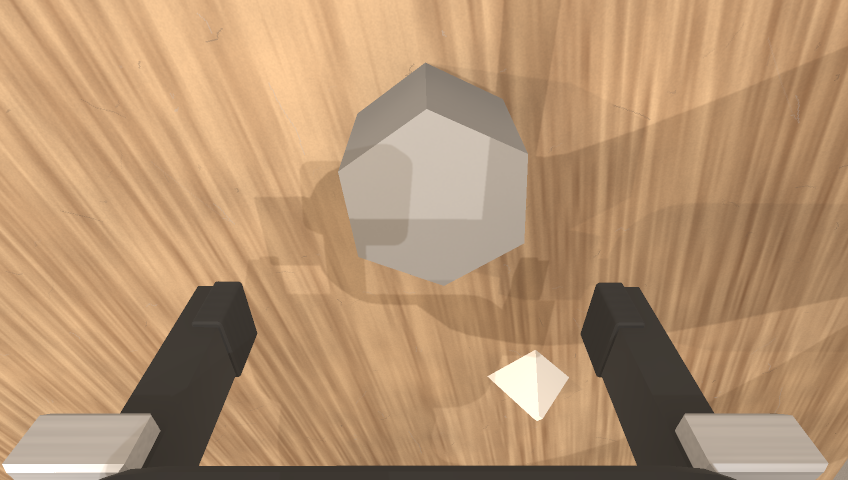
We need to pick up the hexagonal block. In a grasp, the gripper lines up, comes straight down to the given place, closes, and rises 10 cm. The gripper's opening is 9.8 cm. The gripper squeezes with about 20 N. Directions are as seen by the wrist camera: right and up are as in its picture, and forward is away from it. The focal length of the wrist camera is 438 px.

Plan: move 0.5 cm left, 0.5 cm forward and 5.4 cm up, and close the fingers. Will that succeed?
Yes.
